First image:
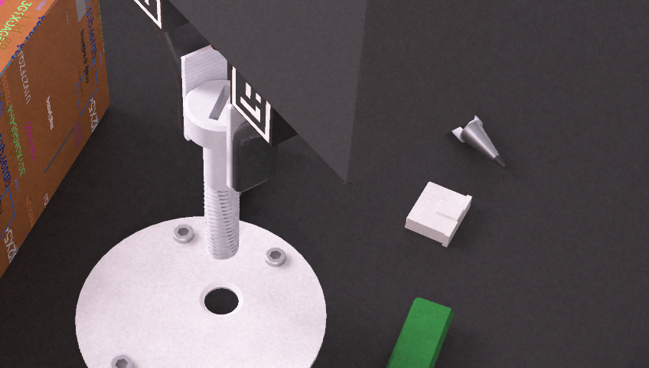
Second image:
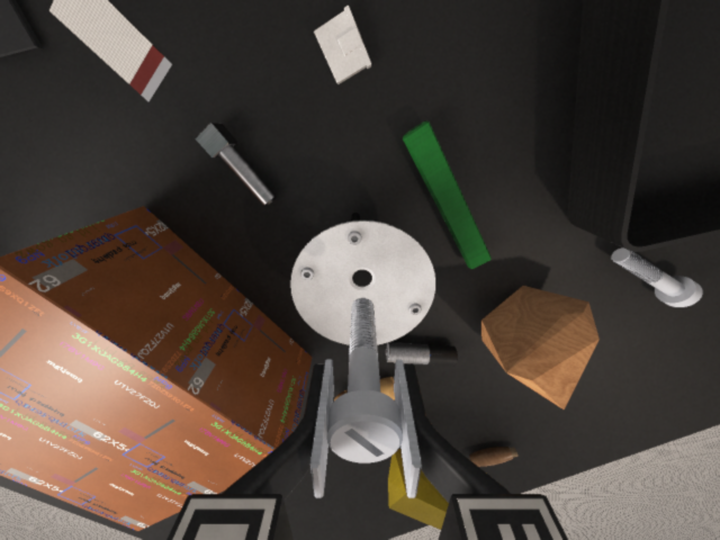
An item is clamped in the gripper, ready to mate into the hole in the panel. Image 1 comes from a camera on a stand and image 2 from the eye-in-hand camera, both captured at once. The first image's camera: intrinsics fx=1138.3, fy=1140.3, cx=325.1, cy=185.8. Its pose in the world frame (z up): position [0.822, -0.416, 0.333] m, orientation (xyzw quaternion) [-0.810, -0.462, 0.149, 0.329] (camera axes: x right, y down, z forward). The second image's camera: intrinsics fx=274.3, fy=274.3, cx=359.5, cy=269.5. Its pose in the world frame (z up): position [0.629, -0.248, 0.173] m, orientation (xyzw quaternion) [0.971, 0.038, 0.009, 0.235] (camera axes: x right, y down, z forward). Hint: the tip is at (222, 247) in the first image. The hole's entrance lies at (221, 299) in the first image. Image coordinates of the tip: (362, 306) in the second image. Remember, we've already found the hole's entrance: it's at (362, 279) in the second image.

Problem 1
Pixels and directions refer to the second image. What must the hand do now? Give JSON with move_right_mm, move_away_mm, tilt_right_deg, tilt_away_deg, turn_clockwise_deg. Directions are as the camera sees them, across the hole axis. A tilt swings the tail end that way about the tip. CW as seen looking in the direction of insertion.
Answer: {"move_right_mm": 0.0, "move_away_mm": 0.3, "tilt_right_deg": 0, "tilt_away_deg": 0, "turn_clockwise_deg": 0}
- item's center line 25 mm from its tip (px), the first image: (221, 190)
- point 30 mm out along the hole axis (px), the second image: (362, 313)
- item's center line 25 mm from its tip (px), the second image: (363, 347)
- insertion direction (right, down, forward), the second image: [0.00, -0.46, 0.89]
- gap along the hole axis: 25.0 mm
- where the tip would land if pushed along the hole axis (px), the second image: (362, 278)
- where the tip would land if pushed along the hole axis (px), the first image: (222, 298)
